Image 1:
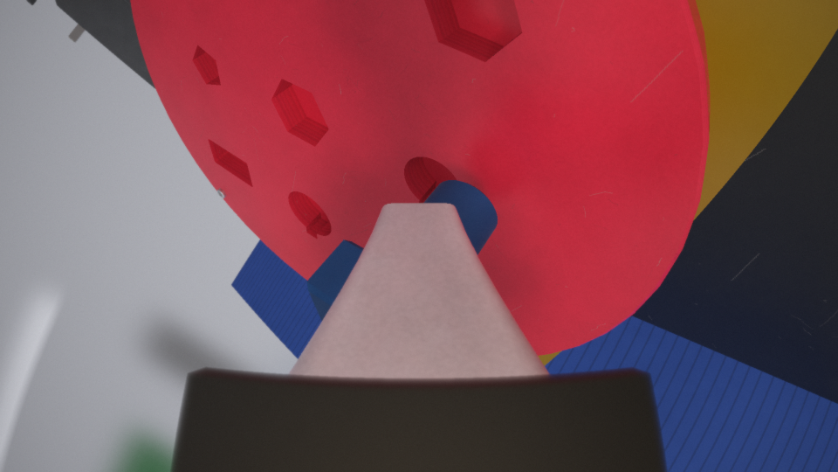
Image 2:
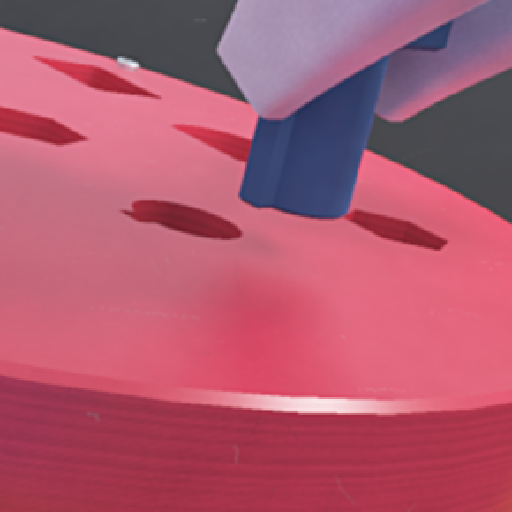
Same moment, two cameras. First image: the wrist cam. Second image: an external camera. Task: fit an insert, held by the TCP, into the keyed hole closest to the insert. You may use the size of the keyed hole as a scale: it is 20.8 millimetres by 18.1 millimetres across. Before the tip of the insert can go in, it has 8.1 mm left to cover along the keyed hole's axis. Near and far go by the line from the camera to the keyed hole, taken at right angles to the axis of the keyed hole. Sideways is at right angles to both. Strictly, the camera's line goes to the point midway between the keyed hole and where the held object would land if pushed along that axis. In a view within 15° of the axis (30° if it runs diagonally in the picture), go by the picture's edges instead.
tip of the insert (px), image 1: [467, 206]
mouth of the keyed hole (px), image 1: [432, 184]
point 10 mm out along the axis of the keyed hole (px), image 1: [412, 207]
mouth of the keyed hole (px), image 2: [187, 219]
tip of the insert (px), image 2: [295, 202]
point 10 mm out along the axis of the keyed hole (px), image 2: [204, 159]
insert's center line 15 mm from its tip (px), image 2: [318, 111]
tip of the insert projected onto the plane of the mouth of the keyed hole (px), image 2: [280, 250]
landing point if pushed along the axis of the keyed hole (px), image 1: [481, 186]
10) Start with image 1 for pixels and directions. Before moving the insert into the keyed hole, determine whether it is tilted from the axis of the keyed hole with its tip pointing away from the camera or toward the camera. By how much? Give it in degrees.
toward, 3°
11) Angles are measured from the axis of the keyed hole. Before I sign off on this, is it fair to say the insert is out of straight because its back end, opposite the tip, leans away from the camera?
Yes
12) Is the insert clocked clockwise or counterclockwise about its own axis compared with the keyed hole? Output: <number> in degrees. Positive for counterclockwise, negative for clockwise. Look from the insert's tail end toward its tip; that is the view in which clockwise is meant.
+7
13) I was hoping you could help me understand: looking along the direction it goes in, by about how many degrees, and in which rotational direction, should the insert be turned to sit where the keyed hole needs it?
7° clockwise
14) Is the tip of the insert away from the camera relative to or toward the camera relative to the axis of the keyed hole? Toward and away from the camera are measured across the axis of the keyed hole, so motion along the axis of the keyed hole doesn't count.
toward
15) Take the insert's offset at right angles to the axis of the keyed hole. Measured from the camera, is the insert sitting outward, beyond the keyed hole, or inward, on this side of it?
Inward
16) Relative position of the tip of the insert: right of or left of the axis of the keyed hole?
right
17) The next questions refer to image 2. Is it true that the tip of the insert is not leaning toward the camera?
Yes
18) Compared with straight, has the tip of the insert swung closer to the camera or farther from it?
farther
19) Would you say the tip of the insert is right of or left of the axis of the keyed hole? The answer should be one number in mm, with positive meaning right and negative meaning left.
+15
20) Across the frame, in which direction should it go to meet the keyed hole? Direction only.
left
